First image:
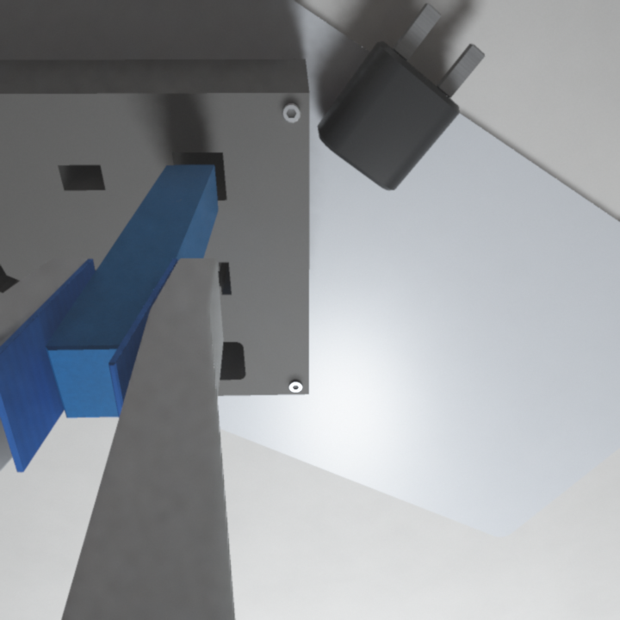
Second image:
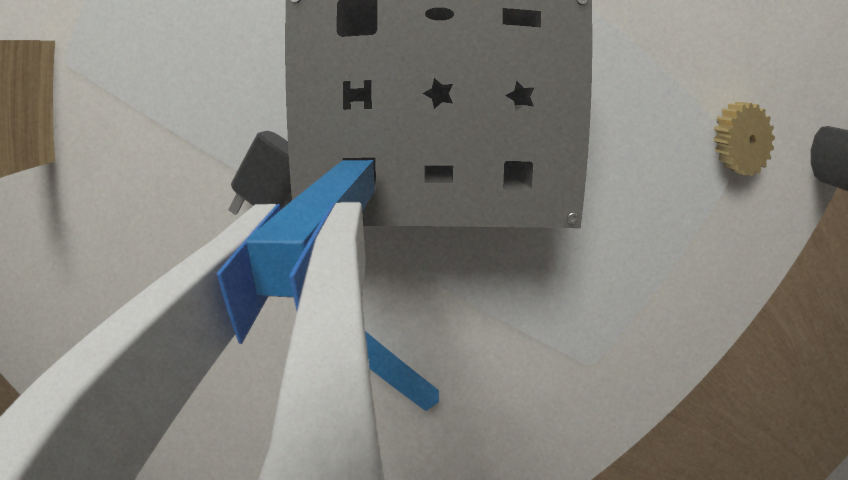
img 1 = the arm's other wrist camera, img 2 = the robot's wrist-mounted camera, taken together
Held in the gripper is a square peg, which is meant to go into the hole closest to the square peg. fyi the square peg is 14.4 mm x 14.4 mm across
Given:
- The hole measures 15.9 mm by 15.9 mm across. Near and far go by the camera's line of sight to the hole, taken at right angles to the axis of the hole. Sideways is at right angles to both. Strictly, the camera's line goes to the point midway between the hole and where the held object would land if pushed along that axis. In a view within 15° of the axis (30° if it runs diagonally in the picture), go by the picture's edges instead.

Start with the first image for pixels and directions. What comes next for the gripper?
Swing the square peg's tail end 2° to the far side, pivoting on its tip. Move the square peg 1 mm right and 1 mm to the near side. Then guide it straight in.

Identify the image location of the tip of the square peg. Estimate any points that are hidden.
(193, 187)

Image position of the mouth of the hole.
(200, 177)

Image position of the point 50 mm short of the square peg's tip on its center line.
(161, 256)

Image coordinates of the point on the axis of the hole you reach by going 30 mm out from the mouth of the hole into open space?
(185, 214)

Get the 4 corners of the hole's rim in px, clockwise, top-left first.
(171, 152), (222, 152), (227, 200), (178, 200)

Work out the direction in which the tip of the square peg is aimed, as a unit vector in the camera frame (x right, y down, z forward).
[-0.03, -0.52, 0.86]

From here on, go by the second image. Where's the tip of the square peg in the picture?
(358, 175)

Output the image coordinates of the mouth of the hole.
(359, 174)

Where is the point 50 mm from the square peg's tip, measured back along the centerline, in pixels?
(329, 208)

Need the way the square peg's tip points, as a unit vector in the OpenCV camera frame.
[0.03, -0.37, 0.93]

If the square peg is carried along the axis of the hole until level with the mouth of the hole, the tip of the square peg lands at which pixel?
(361, 172)

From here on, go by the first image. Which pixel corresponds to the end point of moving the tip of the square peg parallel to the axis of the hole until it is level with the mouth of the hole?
(196, 179)
